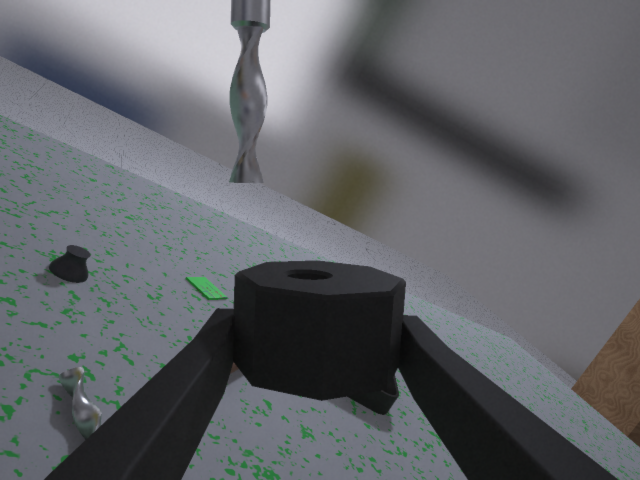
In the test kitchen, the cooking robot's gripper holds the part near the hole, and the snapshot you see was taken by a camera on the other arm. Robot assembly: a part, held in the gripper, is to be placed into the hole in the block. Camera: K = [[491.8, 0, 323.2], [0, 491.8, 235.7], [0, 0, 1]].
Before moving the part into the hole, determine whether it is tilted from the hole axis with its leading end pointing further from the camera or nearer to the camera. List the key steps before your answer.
Leading end at (246, 182)
50 mm back along its center line: (250, 10)
If it were straight, that would be at (252, 12)
The difference has a component of 2.2 px nearer to the camera
At about 1.11 px/mm, that's 2.2 / 1.11 = 2.0 mm
Its back end leans asin(2.0 / 50) = 2° that way, so its leading end points further from the camera
Answer: further
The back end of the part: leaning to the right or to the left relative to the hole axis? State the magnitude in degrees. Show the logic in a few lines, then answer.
Leading end at (246, 182)
50 mm back along its center line: (250, 10)
If it were straight, that would be at (252, 12)
The difference has a component of 1.6 px to the left
At about 3.45 px/mm, that's 1.6 / 3.45 = 0.5 mm
Its back end leans asin(0.5 / 50) = 1° that way, so its leading end points to the right
Answer: 1° left
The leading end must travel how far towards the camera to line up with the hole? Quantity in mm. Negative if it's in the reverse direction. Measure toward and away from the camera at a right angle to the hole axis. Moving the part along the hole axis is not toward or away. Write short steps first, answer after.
Leading end at (246, 182), hole at (308, 274)
Gap along the axis ≈ 25.2 mm
Pushed straight in, it lands at (243, 263)
Its miss has a component of 8.8 px further from the camera
Scale that way ≈ 0.64 px/mm
Offset = 8.8 / 0.64 = 13.8 mm
Answer: 13.8
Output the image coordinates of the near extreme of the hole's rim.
(309, 278)
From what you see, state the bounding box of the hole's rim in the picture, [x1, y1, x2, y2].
[287, 270, 329, 278]
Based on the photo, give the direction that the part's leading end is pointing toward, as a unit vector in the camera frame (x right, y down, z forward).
[-0.05, 0.99, 0.16]
